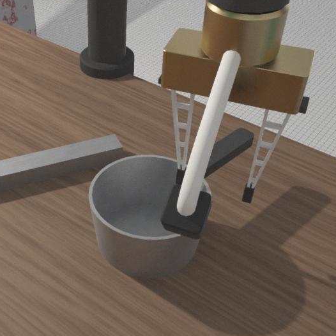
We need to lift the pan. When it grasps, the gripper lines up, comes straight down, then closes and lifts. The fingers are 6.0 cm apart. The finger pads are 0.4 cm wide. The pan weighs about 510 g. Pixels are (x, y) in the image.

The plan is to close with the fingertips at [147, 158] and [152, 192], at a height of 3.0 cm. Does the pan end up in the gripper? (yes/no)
yes
